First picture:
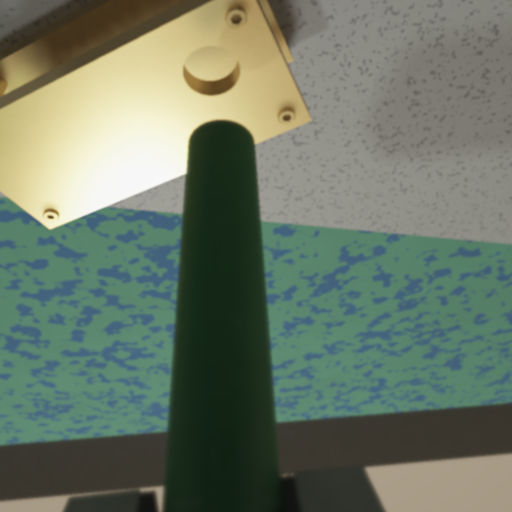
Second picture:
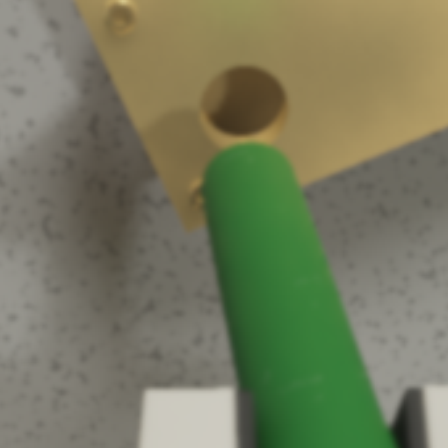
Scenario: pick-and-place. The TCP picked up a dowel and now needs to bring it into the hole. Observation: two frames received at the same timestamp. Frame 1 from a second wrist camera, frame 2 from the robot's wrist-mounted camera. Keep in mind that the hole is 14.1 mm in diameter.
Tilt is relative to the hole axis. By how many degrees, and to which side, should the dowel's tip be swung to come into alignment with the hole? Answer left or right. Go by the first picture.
3 degrees, left

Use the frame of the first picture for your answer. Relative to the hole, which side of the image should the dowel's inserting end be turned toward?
Left

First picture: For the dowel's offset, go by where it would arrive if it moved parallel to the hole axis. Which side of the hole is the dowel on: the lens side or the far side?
the lens side

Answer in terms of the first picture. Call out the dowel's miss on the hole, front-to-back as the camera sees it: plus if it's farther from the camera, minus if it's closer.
-1.0 mm
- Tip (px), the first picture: [221, 145]
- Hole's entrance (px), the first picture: [211, 72]
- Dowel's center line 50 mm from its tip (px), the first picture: [222, 404]
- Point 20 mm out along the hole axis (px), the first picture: [215, 123]
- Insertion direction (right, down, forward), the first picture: [-0.09, -0.73, 0.68]
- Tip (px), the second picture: [248, 188]
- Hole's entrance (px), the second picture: [244, 110]
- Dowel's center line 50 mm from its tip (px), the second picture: [300, 376]
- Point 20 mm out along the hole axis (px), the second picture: [251, 159]
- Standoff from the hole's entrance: 28.3 mm
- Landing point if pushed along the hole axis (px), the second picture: [239, 116]
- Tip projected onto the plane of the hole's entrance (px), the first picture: [214, 68]
